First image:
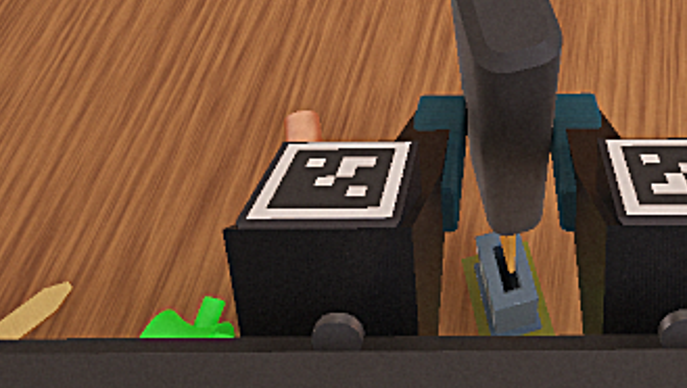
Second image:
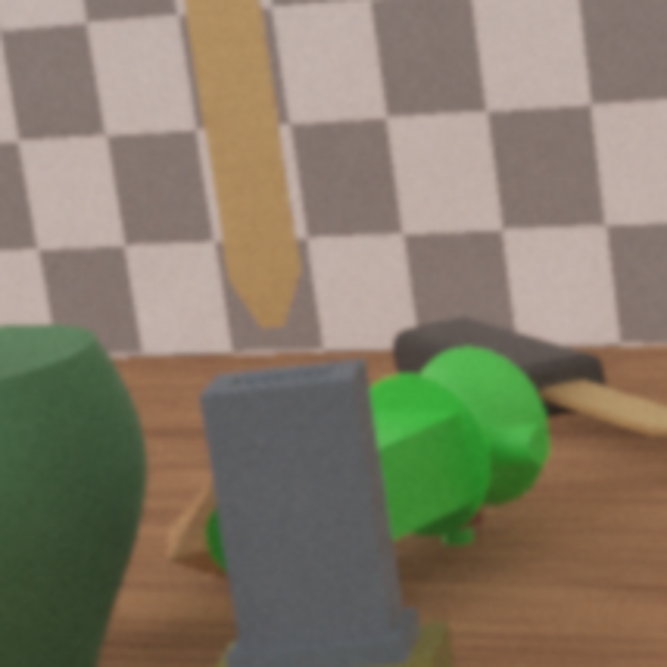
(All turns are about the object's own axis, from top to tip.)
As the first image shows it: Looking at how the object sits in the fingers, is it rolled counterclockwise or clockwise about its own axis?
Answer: Counterclockwise
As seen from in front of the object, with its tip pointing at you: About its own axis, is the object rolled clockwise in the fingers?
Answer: Yes
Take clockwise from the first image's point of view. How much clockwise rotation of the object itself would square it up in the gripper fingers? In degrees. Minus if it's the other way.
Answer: 15
